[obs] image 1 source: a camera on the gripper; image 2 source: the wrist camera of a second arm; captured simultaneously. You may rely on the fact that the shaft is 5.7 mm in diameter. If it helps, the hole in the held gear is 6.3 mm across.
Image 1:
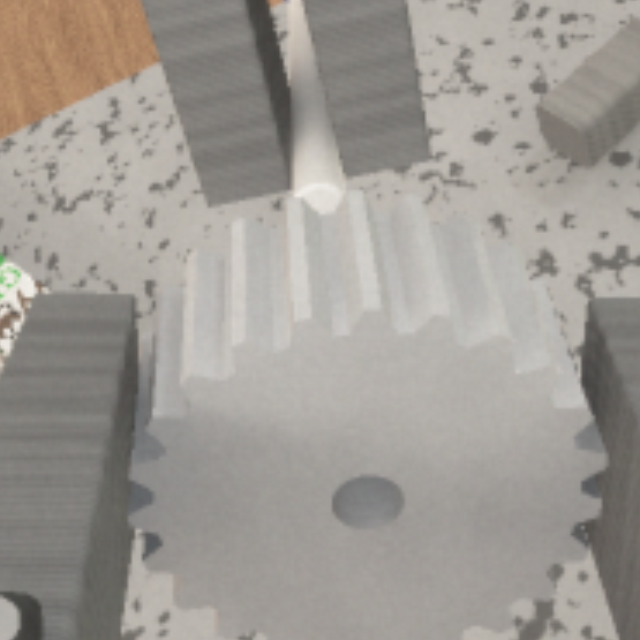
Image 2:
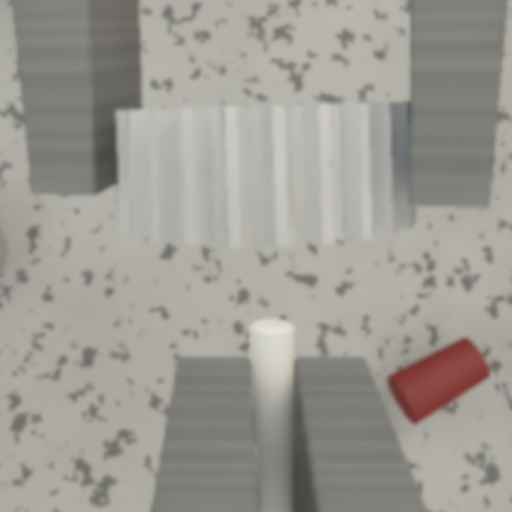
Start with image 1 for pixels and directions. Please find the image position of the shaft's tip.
(319, 208)
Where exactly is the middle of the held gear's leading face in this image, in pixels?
(351, 367)
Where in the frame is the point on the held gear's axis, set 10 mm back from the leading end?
(360, 444)
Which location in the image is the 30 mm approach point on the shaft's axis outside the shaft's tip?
(331, 421)
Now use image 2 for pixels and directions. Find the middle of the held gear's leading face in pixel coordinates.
(265, 223)
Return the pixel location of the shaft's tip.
(272, 323)
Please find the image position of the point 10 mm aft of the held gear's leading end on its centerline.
(263, 152)
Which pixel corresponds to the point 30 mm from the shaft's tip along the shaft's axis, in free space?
(272, 93)
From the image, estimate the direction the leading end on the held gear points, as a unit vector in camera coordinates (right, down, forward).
[0.03, 1.00, 0.02]
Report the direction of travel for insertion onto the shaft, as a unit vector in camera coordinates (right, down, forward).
[0.00, 1.00, 0.03]
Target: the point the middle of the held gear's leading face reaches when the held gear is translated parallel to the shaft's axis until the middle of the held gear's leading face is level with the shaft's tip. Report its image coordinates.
(265, 303)
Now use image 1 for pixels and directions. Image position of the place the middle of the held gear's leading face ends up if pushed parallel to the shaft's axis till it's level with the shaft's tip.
(345, 292)
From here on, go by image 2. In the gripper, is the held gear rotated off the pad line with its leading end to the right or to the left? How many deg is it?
2° right
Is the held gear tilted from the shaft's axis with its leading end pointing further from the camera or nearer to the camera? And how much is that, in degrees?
1° nearer
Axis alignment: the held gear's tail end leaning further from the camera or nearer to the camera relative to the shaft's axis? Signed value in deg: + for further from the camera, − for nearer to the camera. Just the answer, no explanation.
1
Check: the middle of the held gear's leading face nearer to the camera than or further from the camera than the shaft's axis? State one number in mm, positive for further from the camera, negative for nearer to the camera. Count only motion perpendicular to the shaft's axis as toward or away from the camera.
11.0
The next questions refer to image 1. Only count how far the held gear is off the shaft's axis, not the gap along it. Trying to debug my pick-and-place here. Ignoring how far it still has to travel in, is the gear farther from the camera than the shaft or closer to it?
Farther
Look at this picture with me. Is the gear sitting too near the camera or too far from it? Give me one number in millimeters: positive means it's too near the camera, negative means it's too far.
-10.8 mm
